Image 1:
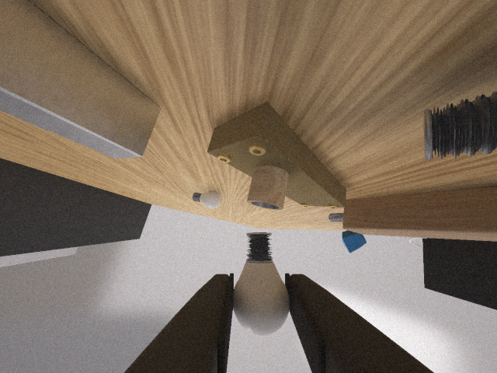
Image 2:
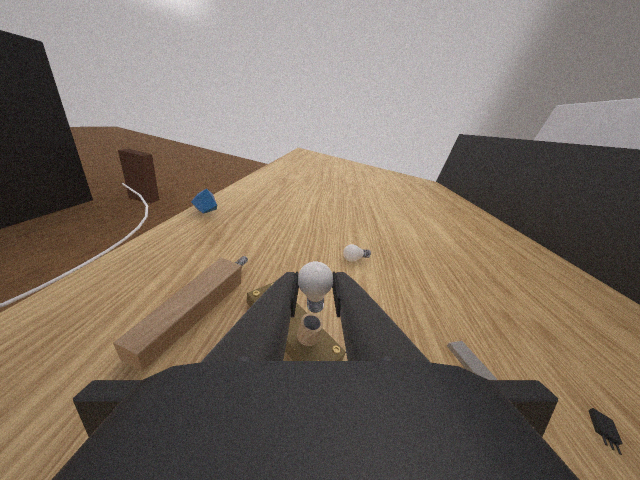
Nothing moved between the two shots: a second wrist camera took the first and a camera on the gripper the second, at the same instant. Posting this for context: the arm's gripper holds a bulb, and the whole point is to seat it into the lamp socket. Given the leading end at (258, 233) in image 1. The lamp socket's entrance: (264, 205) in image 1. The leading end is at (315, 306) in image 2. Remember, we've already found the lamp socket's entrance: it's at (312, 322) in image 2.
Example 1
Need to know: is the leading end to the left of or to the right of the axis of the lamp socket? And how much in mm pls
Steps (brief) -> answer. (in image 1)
Leading end at (258, 233), lamp socket at (264, 205)
Gap along the axis ≈ 12.4 mm
Pushed straight in, it lands at (263, 206)
Its miss has a component of 0.5 px to the left
Scale that way ≈ 2.19 px/mm
Offset = 0.5 / 2.19 = 0.2 mm
Answer: Left, 0.2 mm

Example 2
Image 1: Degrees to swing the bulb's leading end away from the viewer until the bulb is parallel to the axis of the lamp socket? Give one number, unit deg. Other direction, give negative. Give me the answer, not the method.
-3

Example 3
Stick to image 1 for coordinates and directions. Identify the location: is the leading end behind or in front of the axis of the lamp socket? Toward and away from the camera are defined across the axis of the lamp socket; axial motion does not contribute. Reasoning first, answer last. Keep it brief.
Image 1: leading end at (258, 233), lamp socket at (264, 205)
Image 2: leading end at (315, 306), lamp socket at (312, 322)
Let g be the gap along the axis, d the offset away from image 1's camera, and s the offset to the right in image 1
s ≈ -0.2 mm
In image 1 it looks 12.8 mm out along the axis: 0.99 g + 0.17 d = 12.8
In image 2 it looks 10.8 mm out along the axis: 0.65 g + 0.72 d - 0.23 s = 10.8
Solving: g = 12.3 mm, d = 3.9 mm
Answer: Behind
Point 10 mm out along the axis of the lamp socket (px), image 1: (260, 227)
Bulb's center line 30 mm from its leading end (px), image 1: (260, 310)
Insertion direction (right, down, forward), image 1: [0.21, -0.95, 0.23]
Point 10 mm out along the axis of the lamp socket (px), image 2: (314, 312)
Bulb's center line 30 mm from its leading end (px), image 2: (315, 274)
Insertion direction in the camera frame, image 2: [-0.21, 0.84, 0.50]
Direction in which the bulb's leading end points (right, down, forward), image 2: [0.00, 0.83, 0.56]
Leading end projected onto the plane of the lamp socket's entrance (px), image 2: (311, 318)
